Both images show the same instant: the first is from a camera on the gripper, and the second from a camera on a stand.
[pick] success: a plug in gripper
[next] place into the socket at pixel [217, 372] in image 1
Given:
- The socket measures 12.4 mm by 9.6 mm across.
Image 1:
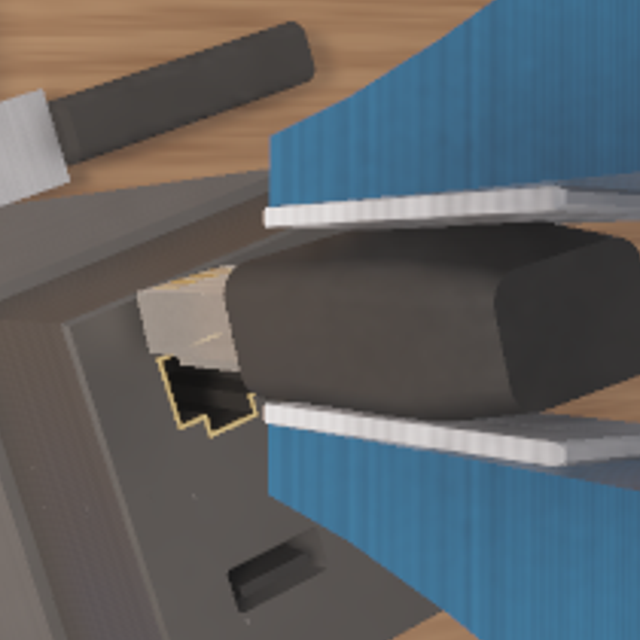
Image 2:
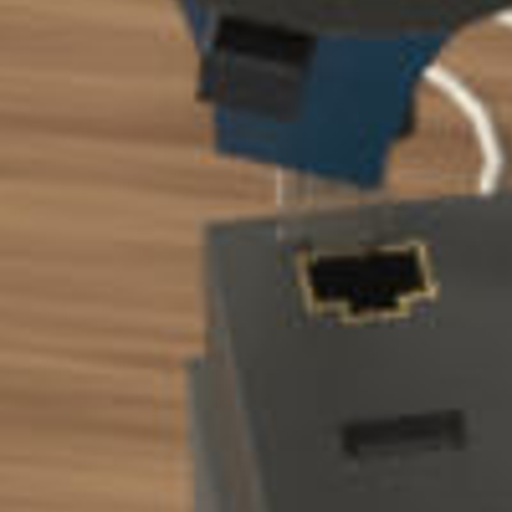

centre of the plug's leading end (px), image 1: [186, 308]
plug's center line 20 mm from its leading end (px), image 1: [353, 315]
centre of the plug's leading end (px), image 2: [333, 218]
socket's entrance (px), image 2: [365, 276]
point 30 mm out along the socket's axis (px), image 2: [364, 53]
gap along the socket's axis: 0.11 cm
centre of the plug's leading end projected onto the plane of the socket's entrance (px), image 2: [333, 226]
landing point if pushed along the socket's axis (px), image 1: [179, 308]
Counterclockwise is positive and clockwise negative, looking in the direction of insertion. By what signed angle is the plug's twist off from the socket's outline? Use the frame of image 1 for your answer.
-6°
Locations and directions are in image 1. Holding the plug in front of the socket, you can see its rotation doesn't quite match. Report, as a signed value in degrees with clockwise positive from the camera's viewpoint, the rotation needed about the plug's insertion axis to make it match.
-6 degrees
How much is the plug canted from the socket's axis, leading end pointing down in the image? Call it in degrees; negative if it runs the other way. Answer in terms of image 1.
0
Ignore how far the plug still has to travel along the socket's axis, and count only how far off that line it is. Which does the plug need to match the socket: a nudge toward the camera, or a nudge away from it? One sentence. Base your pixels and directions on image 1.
It needs a nudge away from the camera.
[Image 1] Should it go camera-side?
No.
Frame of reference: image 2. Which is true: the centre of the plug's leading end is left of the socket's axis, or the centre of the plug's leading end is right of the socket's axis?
left
